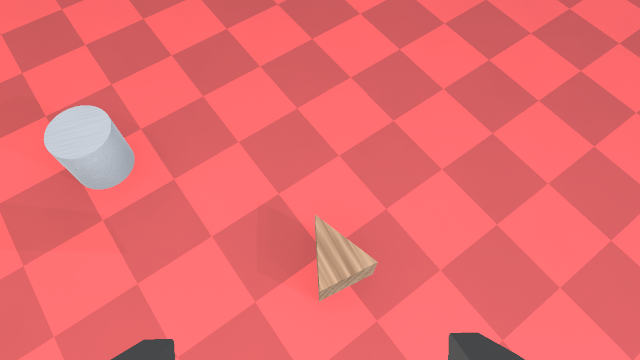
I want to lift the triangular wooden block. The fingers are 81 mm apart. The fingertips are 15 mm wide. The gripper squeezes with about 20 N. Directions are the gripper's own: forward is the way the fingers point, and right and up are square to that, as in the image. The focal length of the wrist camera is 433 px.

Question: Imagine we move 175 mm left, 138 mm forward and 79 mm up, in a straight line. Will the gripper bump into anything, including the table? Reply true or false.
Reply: true
